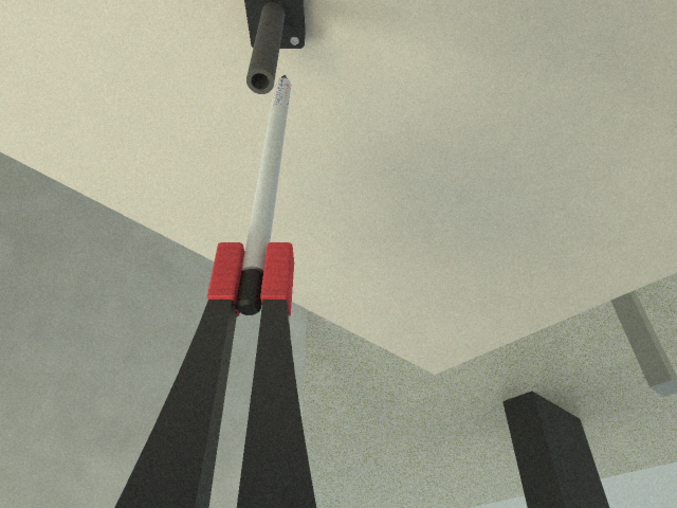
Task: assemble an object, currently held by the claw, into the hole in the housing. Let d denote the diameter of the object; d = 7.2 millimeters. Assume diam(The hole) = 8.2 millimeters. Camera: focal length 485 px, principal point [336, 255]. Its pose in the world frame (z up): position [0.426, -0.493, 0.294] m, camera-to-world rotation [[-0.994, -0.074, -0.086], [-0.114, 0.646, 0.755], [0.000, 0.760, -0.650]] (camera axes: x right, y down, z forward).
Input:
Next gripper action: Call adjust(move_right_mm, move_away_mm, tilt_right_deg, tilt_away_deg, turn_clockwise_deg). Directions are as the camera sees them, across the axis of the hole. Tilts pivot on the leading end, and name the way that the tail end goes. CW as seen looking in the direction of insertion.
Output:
adjust(-10.4, 6.1, 1, 1, 0)

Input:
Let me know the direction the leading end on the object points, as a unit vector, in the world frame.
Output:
[-0.01, 0.01, -1.00]

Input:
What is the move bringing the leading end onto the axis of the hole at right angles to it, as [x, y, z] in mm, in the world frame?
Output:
[11.2, 4.7, 0.0]

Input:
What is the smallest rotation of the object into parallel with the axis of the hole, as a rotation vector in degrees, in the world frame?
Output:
[-1, -1, 0]
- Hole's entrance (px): [260, 81]
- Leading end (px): [284, 75]
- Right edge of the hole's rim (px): [269, 83]
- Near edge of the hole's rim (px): [261, 73]
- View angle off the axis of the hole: 31 deg
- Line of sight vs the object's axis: 29 deg
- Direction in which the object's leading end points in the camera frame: [0.01, -0.75, 0.66]
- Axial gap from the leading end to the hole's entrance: 0 mm
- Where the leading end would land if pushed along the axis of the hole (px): [284, 75]
